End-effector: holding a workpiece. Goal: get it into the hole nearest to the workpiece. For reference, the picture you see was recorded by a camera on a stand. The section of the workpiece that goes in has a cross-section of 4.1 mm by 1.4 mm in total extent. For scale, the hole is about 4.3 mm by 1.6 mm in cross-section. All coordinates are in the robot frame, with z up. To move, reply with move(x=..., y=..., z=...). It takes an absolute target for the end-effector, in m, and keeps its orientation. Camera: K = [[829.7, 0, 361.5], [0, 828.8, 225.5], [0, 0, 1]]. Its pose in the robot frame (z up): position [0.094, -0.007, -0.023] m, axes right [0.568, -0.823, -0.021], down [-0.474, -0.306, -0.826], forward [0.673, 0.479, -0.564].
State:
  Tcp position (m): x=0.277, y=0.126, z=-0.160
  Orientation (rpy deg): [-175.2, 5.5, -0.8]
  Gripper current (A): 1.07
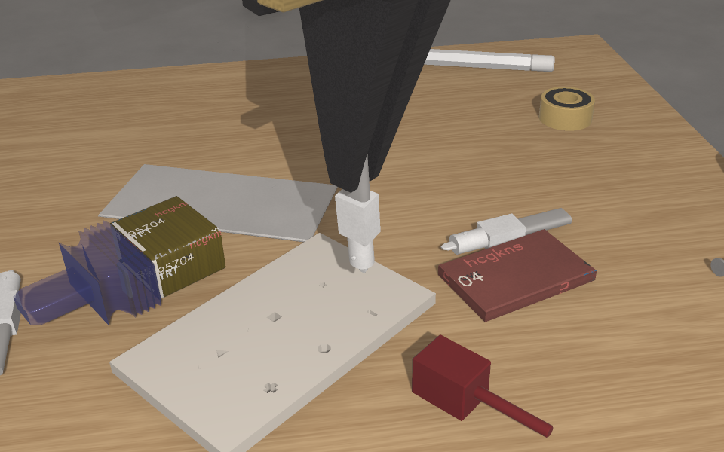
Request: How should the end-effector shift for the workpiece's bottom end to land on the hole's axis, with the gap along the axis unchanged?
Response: move(x=0.281, y=0.125, z=-0.160)
